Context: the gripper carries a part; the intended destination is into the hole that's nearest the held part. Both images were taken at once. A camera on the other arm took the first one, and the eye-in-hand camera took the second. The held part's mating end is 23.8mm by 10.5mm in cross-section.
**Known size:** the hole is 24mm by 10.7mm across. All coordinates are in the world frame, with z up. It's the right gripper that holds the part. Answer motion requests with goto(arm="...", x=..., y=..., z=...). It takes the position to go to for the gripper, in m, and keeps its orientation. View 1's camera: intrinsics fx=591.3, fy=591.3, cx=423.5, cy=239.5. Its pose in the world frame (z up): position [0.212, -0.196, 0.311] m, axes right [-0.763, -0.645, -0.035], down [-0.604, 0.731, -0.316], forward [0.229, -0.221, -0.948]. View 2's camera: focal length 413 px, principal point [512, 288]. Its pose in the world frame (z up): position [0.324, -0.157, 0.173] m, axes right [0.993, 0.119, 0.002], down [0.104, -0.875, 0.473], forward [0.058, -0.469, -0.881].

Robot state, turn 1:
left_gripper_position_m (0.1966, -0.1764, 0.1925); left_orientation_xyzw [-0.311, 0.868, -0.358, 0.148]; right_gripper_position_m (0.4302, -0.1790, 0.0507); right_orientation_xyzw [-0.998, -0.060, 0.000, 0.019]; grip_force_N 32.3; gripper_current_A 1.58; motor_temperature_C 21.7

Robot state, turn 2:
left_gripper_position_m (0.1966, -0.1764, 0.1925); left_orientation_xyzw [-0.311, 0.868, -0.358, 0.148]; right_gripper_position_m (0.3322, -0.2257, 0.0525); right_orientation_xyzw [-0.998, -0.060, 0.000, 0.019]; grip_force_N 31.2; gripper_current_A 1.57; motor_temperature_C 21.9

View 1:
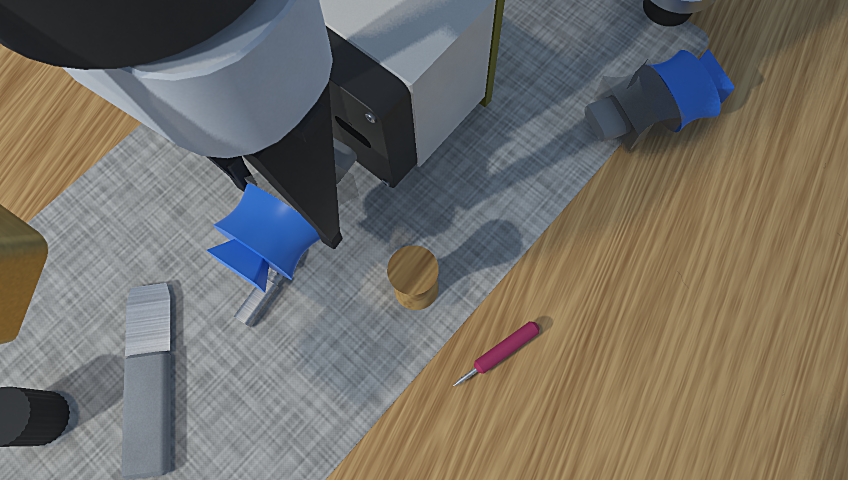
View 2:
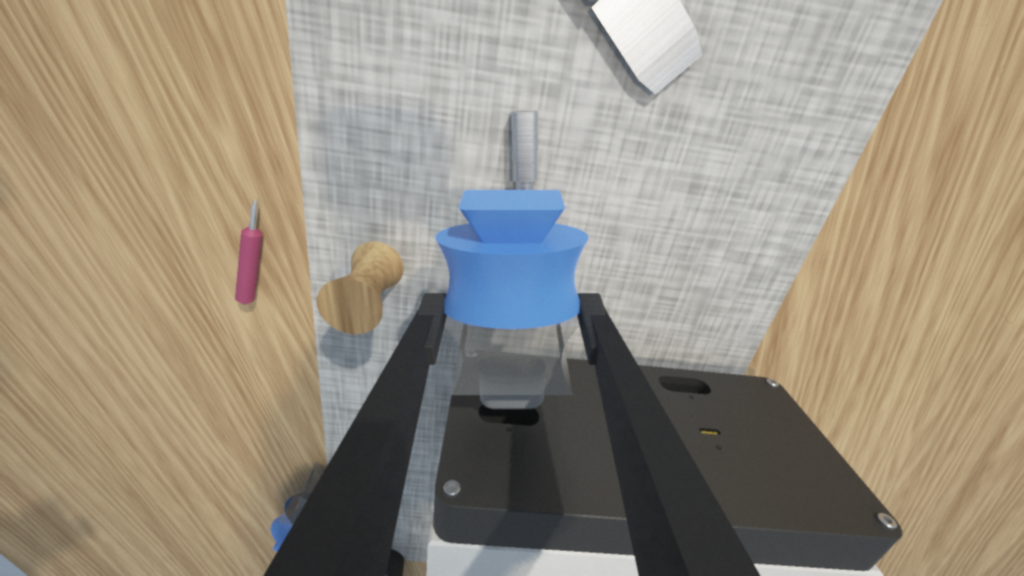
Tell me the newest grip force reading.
31.2 N

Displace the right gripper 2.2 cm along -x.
goto(arm="right", x=0.3102, y=-0.2257, z=0.0525)

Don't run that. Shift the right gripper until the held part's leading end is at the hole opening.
goto(arm="right", x=0.3323, y=-0.2361, z=0.0501)
